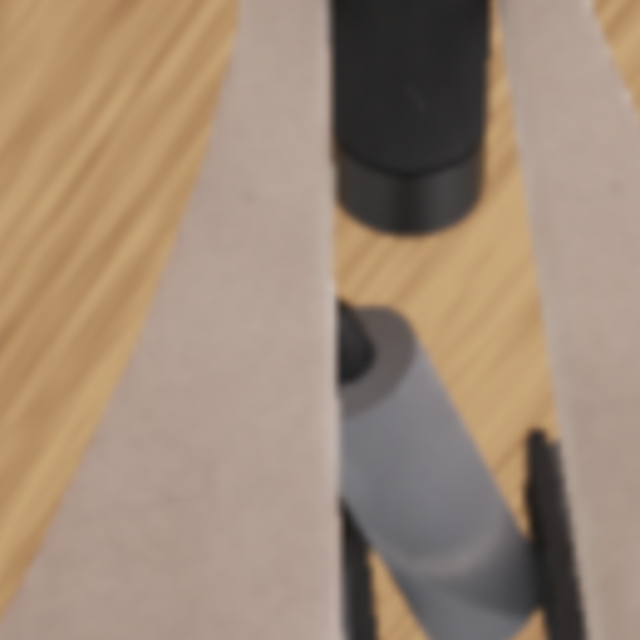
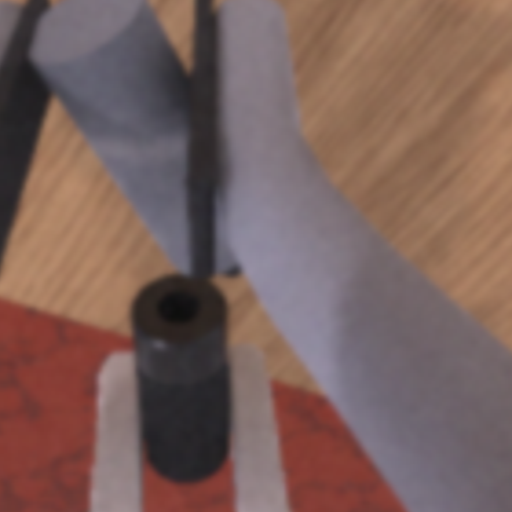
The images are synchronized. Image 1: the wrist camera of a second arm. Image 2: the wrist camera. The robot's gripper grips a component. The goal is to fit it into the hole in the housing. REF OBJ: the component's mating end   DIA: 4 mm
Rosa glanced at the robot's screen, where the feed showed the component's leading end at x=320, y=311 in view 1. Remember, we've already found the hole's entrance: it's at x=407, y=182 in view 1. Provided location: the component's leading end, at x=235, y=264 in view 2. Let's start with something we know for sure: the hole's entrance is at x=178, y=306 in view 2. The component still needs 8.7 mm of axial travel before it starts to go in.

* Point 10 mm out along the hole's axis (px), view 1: x=405, y=286
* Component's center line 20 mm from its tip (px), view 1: x=429, y=503
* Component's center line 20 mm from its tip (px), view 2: x=144, y=117
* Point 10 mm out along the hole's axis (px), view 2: x=173, y=235
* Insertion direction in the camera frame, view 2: [0.02, 0.85, 0.53]
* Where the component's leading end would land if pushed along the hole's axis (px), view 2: x=236, y=326
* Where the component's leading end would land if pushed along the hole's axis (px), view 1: x=319, y=219

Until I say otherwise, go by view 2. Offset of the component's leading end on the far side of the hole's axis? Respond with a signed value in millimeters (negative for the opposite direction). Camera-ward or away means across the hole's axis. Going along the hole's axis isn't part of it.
-3

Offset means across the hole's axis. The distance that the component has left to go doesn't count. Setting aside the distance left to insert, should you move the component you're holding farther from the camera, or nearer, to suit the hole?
Farther

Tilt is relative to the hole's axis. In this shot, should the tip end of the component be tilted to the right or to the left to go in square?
It should be tilted to the left.

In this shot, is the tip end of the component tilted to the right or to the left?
It's tilted to the right.

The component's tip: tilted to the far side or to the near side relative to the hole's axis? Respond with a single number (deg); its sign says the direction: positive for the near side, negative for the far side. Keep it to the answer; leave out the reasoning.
-4

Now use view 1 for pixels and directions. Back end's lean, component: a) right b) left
a

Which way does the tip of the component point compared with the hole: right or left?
Left
